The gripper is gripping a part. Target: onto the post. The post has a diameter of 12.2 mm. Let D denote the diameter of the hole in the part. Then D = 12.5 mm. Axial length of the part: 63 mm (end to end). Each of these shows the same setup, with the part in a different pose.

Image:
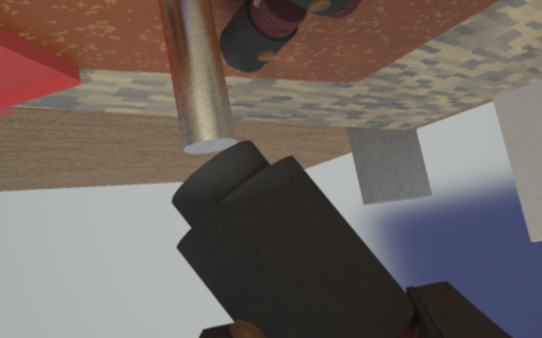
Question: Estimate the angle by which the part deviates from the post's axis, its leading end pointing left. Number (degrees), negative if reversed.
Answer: 27.7

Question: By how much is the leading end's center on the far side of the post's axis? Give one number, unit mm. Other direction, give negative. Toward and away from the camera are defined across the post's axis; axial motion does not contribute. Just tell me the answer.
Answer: -3.9
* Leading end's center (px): (212, 171)
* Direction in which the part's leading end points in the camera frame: [-0.63, -0.77, 0.09]

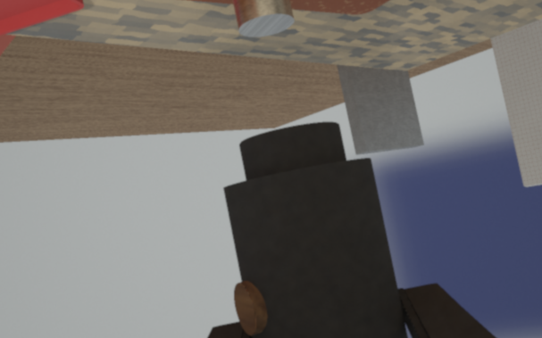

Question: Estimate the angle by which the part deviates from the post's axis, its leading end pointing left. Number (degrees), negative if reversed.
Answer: -0.4

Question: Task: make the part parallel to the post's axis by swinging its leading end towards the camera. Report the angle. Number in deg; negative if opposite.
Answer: 0.0

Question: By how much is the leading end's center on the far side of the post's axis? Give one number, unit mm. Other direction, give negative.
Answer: -0.1
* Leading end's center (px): (289, 134)
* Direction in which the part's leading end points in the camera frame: [-0.20, -0.98, 0.04]
